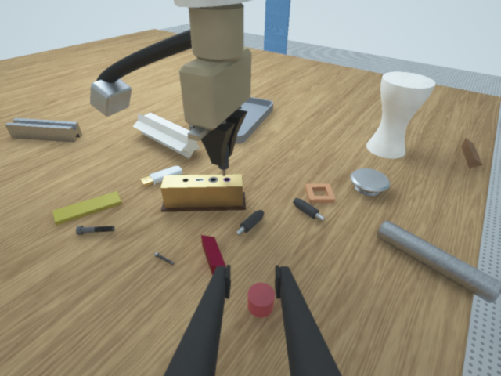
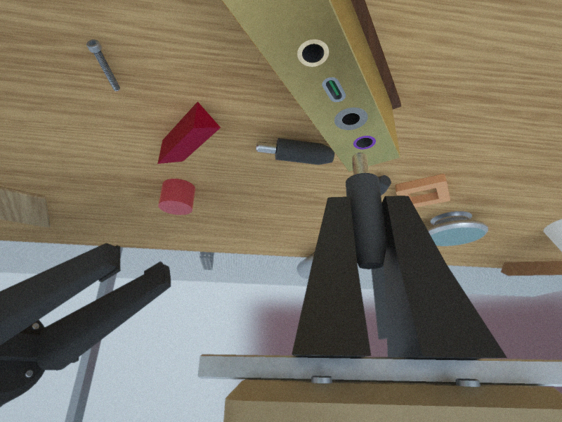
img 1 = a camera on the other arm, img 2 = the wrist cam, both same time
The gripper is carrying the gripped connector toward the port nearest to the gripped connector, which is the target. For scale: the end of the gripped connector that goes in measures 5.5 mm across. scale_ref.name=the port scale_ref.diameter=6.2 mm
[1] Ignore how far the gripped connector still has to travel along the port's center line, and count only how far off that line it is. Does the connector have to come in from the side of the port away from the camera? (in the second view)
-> No
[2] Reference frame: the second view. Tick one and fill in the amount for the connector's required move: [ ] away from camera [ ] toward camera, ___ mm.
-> Away from camera, 2 mm
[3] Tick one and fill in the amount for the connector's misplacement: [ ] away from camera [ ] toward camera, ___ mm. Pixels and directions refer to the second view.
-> Toward camera, 2 mm
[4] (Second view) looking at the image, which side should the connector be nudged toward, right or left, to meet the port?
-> right
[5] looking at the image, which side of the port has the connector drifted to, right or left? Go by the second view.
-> left
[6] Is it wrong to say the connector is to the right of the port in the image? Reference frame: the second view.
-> Yes
